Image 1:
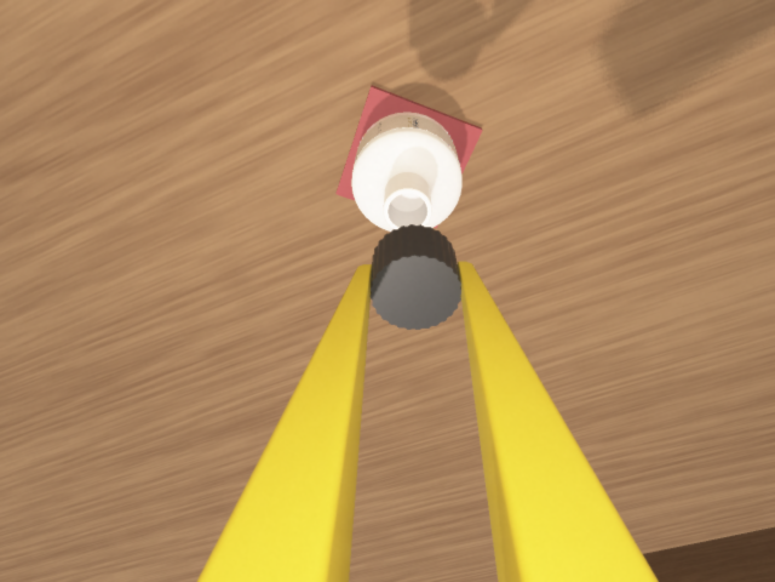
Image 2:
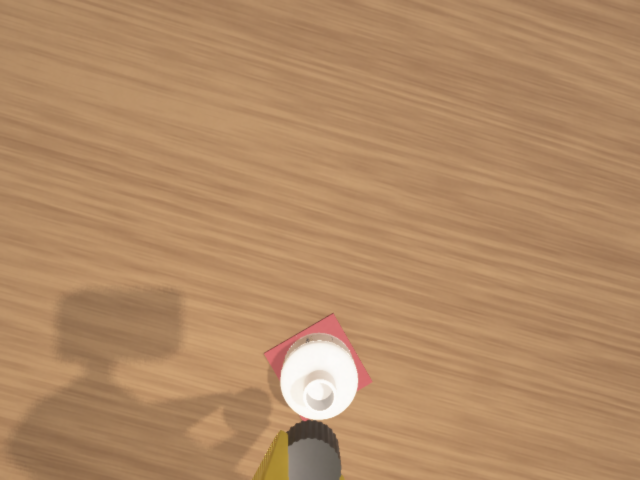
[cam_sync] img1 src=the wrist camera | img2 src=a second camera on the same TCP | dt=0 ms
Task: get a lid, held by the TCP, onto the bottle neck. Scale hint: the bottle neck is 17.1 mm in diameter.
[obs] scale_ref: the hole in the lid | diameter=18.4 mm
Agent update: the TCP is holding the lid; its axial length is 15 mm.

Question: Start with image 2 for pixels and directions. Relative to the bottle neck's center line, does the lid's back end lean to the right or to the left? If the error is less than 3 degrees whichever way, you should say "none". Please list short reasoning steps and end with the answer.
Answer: Leading end at (310, 448)
10 mm back along its center line: (309, 462)
If it were straight, that would be at (309, 462)
The difference has a component of 0.1 px to the left
At about 2.72 px/mm, that's 0.1 / 2.72 = 0.0 mm
Its back end leans asin(0.0 / 10) = 0° that way
Answer: none

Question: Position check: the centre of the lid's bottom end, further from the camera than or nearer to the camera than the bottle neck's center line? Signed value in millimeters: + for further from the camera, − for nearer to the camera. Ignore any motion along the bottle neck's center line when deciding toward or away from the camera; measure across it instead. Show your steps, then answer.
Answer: Image 2: leading end at (310, 448), bottle neck at (320, 396)
Image 1: leading end at (413, 261), bottle neck at (407, 211)
Let g be the gap along the axis, d the offset away from image 2's camera, and s the offset to the right in image 2
s ≈ -4.9 mm
In image 2 it looks 18.7 mm out along the axis: 0.36 g + 0.93 d + 0.03 s = 18.7
In image 1 it looks 13.5 mm out along the axis: 0.44 g - 0.7 d + 0.56 s = 13.5
Solving: g = 42.8 mm, d = 3.7 mm
Answer: 3.7
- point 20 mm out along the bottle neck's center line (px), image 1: (408, 240)
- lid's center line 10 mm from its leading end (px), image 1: (415, 282)
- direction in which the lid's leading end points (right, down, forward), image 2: [-0.04, 0.01, 1.00]
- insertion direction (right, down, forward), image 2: [-0.04, 0.00, 1.00]
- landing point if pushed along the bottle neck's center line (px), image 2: (310, 405)
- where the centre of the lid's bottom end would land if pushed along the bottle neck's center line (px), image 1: (411, 195)
